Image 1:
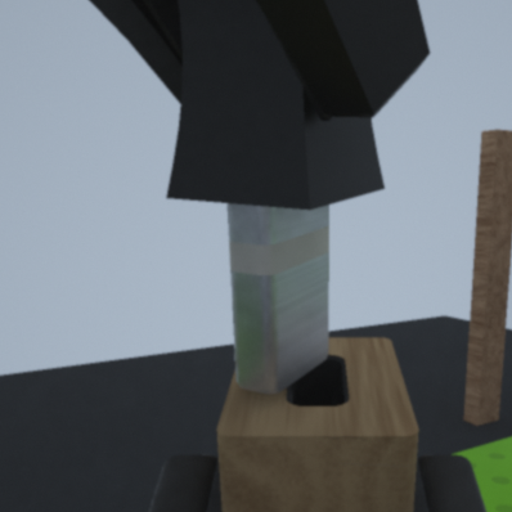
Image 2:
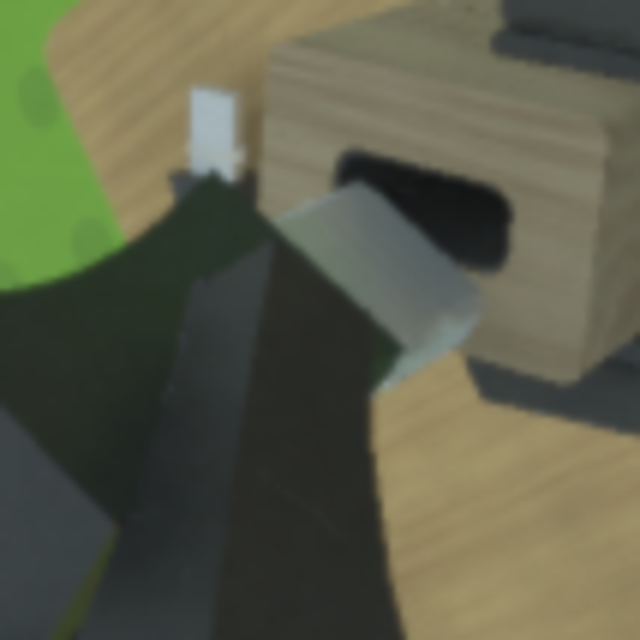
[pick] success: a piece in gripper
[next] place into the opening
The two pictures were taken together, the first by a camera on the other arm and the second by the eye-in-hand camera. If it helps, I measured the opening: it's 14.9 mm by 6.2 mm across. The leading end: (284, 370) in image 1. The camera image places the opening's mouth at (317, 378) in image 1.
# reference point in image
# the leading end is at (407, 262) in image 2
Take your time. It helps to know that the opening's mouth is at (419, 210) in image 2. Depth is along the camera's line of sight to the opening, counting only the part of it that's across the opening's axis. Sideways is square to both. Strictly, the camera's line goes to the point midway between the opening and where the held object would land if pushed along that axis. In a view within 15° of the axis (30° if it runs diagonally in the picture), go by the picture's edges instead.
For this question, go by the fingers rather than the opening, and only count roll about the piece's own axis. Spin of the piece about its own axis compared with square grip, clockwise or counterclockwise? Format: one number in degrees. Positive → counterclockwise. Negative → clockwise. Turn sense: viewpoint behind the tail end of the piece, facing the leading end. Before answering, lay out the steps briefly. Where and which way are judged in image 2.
Across its leading end, its midline runs from (344, 204) to (472, 322)
Square in the fingers, that would run from (364, 183) to (451, 341)
So it's rolled about 22° counterclockwise
=> 22
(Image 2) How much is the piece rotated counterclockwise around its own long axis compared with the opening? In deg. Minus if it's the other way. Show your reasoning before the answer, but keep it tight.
Across its leading end, its midline runs from (344, 204) to (472, 322)
Matched to the opening, that would run from (332, 240) to (486, 285)
So it's rolled about 28° clockwise
=> -28
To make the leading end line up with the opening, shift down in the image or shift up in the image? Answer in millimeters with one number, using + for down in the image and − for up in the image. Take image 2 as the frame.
-3.1
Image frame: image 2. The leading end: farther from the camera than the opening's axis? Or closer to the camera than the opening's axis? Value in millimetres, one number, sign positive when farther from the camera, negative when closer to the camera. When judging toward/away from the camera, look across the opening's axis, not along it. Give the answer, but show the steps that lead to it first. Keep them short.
Image 2: leading end at (407, 262), opening at (419, 210)
Image 1: leading end at (284, 370), opening at (317, 378)
Let g be the gap along the axis, d the offset away from image 2's camera, and s the offset downward in image 2
s ≈ 3.1 mm
In image 2 it looks 2.5 mm out along the axis: 0.56 g + 0.83 d - 0.02 s = 2.5
In image 1 it looks 0.9 mm out along the axis: 0.92 g + 0.31 d - 0.24 s = 0.9
Solving: g = 1.0 mm, d = 2.4 mm
=> 2.4
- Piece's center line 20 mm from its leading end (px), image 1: (281, 201)
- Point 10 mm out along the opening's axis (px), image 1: (317, 298)
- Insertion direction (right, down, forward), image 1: [0.00, 0.93, 0.37]
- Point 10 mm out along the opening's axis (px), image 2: (350, 245)
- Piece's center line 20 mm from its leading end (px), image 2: (259, 342)
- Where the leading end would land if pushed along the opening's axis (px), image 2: (413, 259)
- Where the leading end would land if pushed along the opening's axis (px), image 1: (285, 377)
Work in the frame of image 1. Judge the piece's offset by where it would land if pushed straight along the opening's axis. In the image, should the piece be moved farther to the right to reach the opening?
Yes
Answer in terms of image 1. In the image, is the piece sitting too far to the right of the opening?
No
